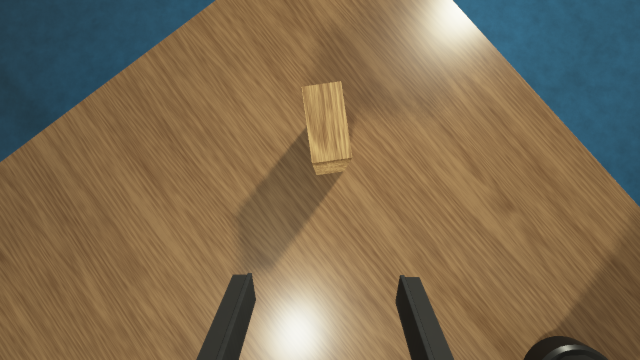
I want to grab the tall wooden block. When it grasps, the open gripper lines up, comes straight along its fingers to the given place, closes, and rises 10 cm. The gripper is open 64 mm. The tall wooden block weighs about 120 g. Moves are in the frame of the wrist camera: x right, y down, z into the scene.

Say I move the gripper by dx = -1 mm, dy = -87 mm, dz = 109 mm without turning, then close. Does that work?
Yes

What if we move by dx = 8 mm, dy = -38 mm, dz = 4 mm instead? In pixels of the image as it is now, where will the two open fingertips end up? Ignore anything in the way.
[274, 200] and [412, 201]

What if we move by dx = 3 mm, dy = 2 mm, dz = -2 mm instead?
[260, 291] and [405, 293]

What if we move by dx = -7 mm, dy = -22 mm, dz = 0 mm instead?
[238, 237] and [381, 239]

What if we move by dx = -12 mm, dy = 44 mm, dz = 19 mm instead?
[240, 354] and [362, 357]

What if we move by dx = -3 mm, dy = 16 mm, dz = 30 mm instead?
[261, 291] and [375, 293]

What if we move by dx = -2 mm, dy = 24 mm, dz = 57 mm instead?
[272, 286] and [368, 288]
